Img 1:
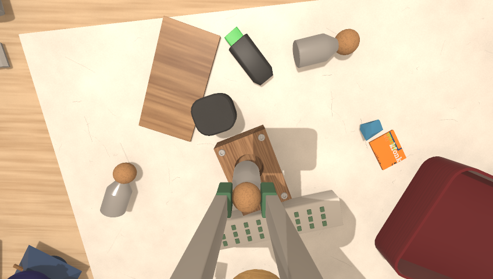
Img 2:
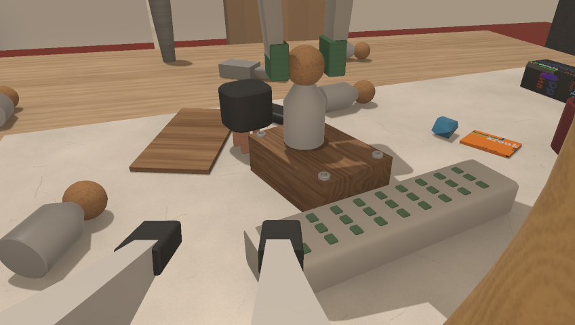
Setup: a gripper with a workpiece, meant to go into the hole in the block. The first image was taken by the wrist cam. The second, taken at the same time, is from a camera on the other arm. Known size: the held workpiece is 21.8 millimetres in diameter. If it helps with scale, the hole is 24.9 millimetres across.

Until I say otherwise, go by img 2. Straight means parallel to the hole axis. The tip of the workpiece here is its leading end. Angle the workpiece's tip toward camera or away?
toward

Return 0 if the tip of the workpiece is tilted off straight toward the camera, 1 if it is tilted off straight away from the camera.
1

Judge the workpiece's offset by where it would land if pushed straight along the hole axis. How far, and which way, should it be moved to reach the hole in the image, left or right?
1.3 mm right

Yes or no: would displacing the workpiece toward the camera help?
No

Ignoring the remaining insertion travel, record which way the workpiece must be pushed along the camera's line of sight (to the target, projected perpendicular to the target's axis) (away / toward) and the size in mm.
Away, 3.8 mm
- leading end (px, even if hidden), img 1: [246, 172]
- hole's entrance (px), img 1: [249, 167]
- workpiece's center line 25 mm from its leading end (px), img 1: [246, 185]
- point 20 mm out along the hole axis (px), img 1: [249, 176]
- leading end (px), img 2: [303, 140]
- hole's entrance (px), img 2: [306, 141]
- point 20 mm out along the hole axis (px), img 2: [306, 107]
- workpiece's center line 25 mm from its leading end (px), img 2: [304, 97]
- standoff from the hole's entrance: 2.3 mm
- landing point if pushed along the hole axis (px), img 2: [303, 144]
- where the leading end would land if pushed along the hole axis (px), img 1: [246, 171]
